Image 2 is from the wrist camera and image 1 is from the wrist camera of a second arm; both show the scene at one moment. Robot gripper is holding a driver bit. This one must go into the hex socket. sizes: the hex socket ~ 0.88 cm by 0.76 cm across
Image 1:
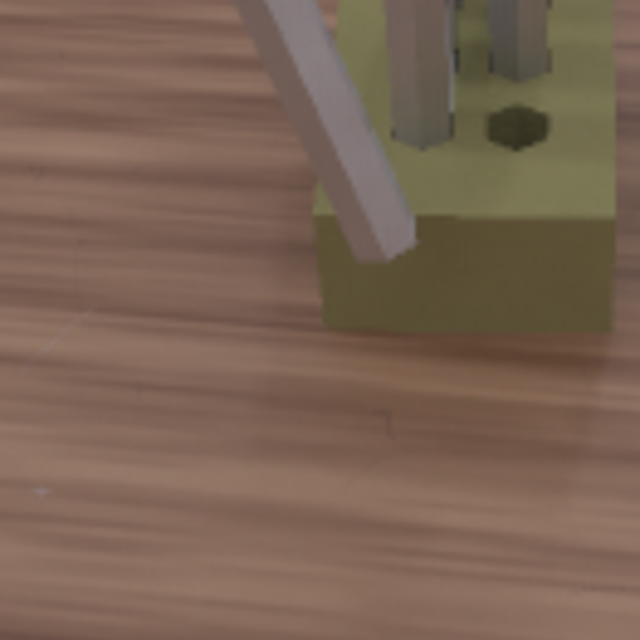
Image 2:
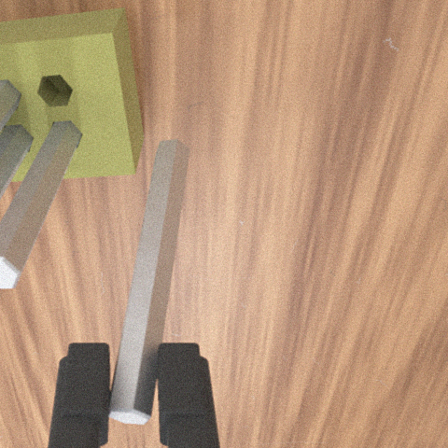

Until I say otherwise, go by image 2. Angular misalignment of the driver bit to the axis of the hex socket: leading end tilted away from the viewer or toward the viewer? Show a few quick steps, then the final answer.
If it were straight, the driver bit would be seen about 29° from end-on
It's seen about 47° from end-on
Its rear end leans 47 - 29 = 18° away from the viewer, so its leading end points toward the viewer
Final answer: toward
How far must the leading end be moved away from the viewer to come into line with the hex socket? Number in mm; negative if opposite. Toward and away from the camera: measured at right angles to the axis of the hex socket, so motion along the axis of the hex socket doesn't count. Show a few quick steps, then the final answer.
Image 2: leading end at (173, 149), hex socket at (54, 91)
Image 1: leading end at (387, 242), hex socket at (517, 127)
Let g be the gap along the axis, d the offset away from image 2's camera, and s the offset to the right in image 2
s ≈ 30.1 mm
In image 2 it looks -3.6 mm out along the axis: 0.46 g + 0.86 d - 0.22 s = -3.6
In image 1 it looks -12.6 mm out along the axis: 0.75 g + 0.32 d - 0.58 s = -12.6
Solving: g = 6.5 mm, d = 0.1 mm
Final answer: -0.1
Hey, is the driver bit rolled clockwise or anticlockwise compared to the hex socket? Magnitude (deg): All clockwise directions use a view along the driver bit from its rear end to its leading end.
anticlockwise, 8 degrees
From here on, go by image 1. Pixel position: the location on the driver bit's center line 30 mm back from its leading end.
(288, 29)
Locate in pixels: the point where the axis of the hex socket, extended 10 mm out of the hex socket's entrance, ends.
(515, 64)
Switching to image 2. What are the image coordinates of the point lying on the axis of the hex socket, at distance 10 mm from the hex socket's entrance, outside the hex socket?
(43, 109)
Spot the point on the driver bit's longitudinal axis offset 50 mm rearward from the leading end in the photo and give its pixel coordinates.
(138, 355)
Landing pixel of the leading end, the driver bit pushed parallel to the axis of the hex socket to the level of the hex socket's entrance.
(175, 136)
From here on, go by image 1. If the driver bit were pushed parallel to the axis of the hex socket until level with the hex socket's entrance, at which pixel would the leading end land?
(390, 282)
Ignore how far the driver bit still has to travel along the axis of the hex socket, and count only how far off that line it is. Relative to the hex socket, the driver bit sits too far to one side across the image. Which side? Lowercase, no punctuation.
left
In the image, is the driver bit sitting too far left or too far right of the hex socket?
Left
